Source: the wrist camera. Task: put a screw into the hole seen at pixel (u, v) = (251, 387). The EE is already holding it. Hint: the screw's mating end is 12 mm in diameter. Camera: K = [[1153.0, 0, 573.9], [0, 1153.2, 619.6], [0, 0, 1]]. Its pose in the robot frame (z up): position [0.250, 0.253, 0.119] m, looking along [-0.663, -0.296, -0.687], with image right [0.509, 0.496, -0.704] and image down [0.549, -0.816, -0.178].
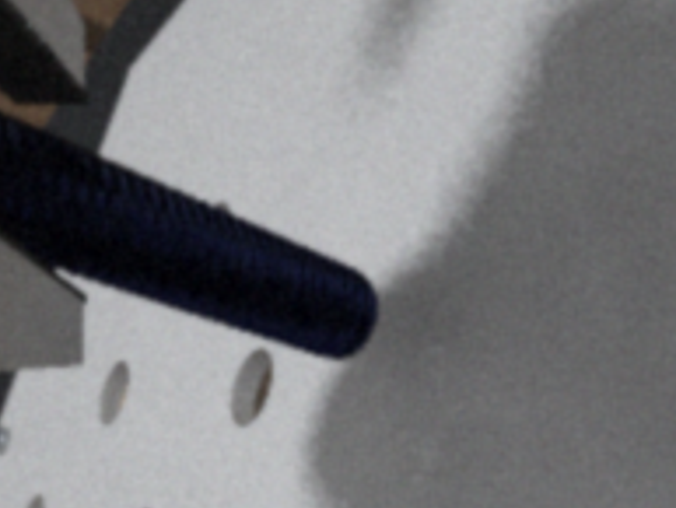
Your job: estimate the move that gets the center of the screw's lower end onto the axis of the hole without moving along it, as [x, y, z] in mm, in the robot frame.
[-28.3, -21.2, 0.0]
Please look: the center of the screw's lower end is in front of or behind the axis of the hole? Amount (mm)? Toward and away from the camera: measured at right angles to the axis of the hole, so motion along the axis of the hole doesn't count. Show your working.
Tip at [342, 314], hole at [251, 387]
Gap along the axis ≈ 7.1 mm
Pushed straight in, it lands at [389, 334]
Its miss has a component of 112.8 px toward the viewer
Scale that way ≈ 3.46 px/mm
Offset = 112.8 / 3.46 = 32.6 mm
Answer: In front, 32.6 mm
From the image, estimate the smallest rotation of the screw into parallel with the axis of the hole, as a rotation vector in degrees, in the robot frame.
[3, -20, 0]
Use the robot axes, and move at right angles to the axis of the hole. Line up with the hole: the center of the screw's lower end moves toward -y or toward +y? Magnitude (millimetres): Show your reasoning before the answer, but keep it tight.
Move toward the bottom of the picture ≈ 13.7 mm, along [0.24, -0.97, 0.00]
Move away from the viewer ≈ 32.6 mm, along [-0.97, -0.24, 0.00]
y: 13.7 × -0.97 + 32.6 × -0.24 = -21.1 mm
Answer: -y, 21.1 mm
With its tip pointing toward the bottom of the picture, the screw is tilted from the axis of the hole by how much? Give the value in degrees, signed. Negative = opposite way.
-2
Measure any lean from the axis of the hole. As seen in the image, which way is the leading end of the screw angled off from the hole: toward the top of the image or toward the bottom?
top
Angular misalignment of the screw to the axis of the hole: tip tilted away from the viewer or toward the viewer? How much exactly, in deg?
Away, 20°
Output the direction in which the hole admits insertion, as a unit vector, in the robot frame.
[0.00, 0.00, -1.00]
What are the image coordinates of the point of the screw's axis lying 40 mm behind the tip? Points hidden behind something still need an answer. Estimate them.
[72, 210]
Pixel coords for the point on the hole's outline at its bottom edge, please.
[238, 426]
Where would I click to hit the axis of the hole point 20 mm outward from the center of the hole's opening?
[122, 342]
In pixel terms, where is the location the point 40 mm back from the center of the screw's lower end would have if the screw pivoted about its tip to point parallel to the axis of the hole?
[10, 172]
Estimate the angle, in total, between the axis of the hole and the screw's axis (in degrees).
21°
